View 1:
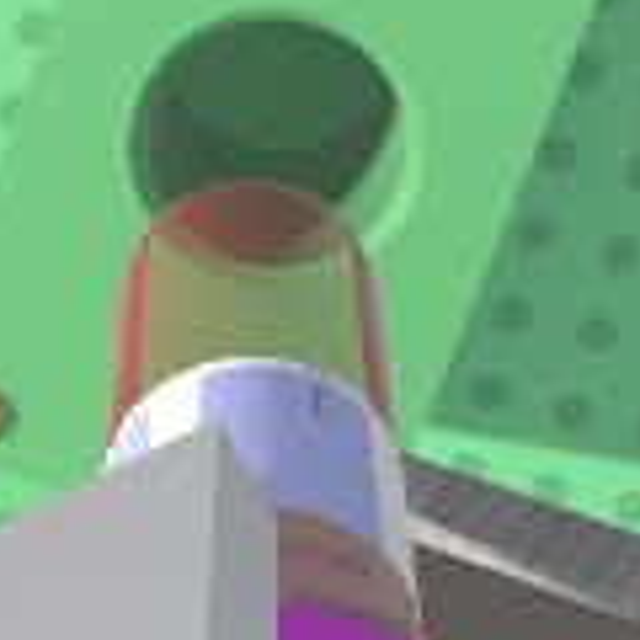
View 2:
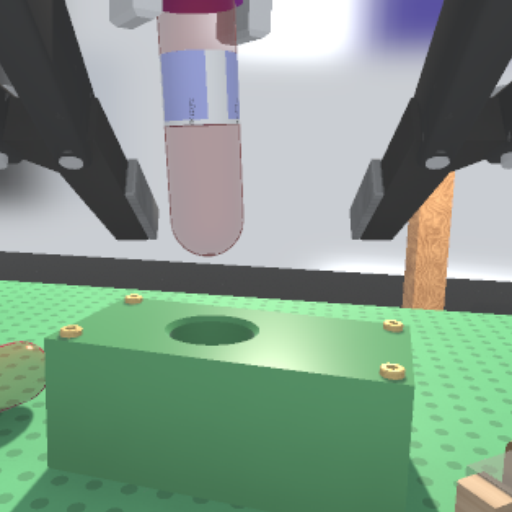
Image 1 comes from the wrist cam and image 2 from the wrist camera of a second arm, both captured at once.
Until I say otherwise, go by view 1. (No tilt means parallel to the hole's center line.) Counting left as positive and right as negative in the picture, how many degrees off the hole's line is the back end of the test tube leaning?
-2.2°

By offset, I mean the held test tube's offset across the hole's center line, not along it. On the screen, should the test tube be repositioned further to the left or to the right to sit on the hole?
It should be repositioned further to the right.

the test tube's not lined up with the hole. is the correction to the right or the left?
to the right

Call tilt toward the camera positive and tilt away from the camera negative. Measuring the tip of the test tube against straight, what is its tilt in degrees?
+3.9°

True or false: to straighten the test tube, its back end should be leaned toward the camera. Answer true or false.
true

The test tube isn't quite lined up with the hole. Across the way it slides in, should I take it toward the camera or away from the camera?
toward
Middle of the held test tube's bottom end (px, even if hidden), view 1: (248, 252)
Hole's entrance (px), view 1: (276, 150)
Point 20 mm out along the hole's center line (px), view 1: (273, 224)
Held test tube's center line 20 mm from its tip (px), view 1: (250, 359)
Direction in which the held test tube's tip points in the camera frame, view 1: [-0.04, -0.29, 0.96]
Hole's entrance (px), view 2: (212, 328)
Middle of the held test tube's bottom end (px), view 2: (209, 255)
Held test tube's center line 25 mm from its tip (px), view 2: (205, 176)
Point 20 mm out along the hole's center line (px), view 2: (213, 267)
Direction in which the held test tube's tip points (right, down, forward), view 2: [0.04, 0.98, 0.18]
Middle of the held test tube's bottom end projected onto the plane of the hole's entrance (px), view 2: (208, 326)
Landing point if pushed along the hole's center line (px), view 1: (254, 162)

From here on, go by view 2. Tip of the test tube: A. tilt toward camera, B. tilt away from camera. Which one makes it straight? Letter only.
A

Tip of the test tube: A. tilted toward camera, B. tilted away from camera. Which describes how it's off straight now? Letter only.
B
